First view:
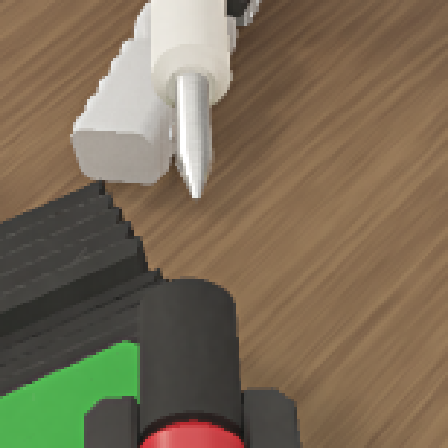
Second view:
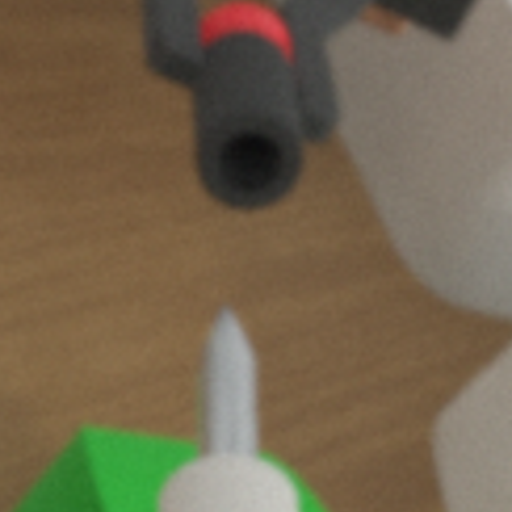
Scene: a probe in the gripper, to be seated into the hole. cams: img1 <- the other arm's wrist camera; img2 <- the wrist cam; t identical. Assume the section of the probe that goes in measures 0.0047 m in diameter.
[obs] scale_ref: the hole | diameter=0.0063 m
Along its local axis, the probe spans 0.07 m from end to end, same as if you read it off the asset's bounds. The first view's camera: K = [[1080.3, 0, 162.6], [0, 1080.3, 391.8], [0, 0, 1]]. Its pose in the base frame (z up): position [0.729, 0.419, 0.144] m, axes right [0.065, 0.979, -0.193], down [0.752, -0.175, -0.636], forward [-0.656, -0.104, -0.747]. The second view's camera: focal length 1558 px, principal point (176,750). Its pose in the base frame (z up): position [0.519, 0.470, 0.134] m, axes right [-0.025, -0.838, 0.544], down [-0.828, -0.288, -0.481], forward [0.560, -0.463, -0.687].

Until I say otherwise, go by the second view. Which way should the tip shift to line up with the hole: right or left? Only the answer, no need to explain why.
right
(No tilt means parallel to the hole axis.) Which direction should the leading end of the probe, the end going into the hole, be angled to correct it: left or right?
left
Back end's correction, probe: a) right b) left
a
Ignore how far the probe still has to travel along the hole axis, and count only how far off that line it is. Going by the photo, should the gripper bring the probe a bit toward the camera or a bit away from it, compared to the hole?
A bit toward the camera, 3 mm.
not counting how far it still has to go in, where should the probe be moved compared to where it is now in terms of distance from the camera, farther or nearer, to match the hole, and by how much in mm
nearer, 3 mm
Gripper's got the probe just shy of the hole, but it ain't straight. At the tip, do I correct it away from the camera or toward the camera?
Away
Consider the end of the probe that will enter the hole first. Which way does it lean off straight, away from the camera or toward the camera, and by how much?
Toward the camera, 4°
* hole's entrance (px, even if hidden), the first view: (187,307)
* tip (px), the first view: (196,199)
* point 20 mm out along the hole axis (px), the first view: (182,174)
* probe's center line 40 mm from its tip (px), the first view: (188,13)
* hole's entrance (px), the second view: (250,162)
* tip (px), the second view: (225,310)
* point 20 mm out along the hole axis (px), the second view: (262,279)
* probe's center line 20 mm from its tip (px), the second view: (227,466)
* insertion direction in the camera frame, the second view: [-0.02, -0.75, 0.66]
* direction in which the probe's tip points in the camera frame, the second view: [0.01, -0.80, 0.60]
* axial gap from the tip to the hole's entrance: 20 mm
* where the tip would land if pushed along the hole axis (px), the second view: (216,193)
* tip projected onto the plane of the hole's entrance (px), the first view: (202,330)
